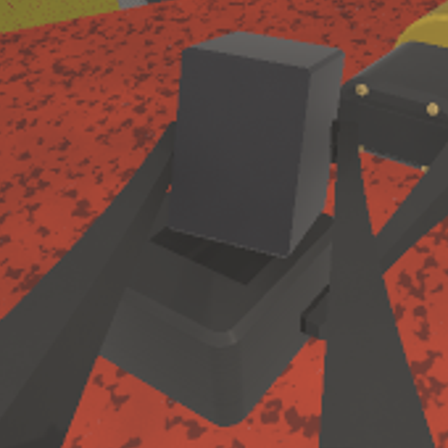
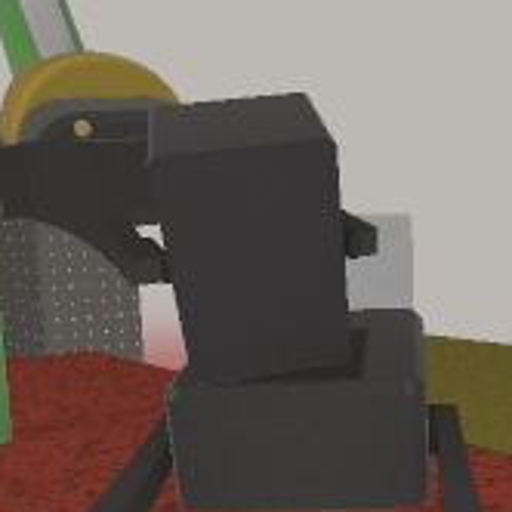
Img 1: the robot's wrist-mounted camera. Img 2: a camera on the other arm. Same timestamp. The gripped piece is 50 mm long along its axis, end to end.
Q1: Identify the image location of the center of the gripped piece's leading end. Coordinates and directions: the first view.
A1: (251,219)

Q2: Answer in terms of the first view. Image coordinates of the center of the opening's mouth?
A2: (234,227)

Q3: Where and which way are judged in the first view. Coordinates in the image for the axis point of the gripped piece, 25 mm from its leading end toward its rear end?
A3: (260,136)

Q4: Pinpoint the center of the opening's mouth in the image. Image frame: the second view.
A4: (292,353)

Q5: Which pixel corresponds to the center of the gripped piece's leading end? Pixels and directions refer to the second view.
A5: (265,335)

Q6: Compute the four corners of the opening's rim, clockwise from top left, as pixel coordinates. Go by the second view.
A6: (234,331), (368,327), (361,379), (201,383)

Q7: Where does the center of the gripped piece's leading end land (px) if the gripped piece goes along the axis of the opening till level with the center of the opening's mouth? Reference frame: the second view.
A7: (267,354)

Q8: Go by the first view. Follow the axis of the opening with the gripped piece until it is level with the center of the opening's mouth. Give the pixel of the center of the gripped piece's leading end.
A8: (251,233)

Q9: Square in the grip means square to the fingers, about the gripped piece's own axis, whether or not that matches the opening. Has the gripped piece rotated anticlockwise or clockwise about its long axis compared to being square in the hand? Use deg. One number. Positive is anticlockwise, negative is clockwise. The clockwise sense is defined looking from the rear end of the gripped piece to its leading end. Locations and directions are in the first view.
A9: -14

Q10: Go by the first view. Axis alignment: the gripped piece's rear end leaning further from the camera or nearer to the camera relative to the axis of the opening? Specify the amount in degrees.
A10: 11 degrees further

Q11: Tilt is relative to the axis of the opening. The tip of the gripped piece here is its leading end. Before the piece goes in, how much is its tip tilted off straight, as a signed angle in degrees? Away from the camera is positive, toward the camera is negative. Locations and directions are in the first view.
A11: -11°

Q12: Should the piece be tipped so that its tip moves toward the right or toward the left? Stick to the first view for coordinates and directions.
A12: Its tip should move toward the right.

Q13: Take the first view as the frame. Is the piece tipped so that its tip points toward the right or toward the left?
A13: Its tip points toward the left.

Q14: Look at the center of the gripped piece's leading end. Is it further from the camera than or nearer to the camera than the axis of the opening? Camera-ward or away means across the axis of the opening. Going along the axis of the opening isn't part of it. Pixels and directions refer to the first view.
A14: Nearer

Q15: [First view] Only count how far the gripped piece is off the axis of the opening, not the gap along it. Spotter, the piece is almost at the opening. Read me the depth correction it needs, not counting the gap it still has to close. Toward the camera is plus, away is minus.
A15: -3 mm

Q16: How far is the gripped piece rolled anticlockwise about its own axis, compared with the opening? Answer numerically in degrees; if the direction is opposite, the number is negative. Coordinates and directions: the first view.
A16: 15

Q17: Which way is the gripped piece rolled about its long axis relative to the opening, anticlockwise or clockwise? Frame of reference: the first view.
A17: Anticlockwise

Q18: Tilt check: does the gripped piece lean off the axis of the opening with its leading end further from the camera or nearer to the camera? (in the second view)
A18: Further

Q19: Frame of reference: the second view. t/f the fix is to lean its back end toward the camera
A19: false
